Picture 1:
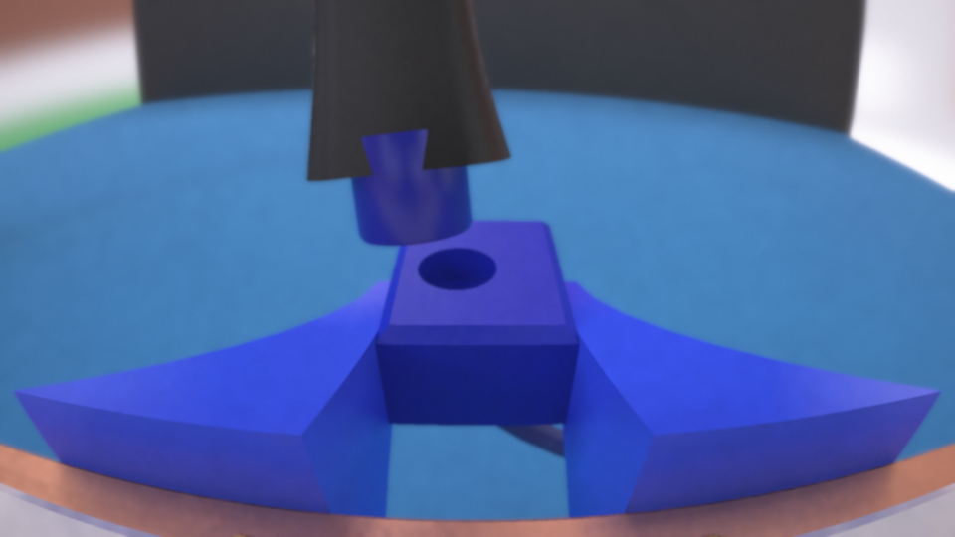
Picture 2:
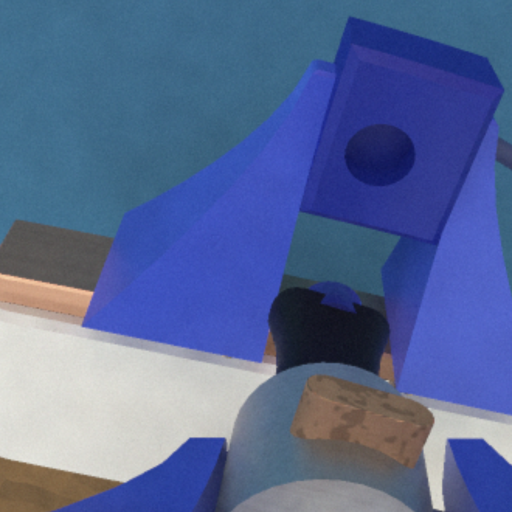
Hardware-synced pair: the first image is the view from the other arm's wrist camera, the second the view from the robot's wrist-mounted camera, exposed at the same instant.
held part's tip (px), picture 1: (415, 230)
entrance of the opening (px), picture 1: (457, 267)
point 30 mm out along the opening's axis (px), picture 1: (452, 38)
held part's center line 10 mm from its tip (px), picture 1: (402, 114)
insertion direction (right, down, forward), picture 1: [0.00, 0.84, 0.54]
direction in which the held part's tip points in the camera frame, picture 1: [0.09, 0.95, 0.31]
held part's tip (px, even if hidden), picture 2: (329, 311)
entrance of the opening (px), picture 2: (380, 155)
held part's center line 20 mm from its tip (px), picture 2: (328, 373)
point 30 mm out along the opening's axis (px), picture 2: (395, 268)
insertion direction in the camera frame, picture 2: [0.00, -0.70, 0.71]
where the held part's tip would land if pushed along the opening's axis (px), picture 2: (328, 251)
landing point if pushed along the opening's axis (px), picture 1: (426, 365)

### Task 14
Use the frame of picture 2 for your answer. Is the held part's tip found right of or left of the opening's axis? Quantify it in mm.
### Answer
9.1 mm left

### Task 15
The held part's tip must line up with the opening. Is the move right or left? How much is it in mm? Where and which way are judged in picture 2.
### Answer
9.1 mm right

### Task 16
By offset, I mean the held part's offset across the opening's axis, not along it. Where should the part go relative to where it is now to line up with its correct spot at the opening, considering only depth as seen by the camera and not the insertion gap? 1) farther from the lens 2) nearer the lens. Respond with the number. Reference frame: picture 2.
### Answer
2

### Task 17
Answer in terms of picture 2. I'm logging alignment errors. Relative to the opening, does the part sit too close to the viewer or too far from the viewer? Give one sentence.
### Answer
It sits too far from the viewer.

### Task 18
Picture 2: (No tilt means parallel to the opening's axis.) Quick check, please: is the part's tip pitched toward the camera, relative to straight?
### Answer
No

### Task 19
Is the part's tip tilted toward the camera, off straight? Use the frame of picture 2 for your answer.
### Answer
No.
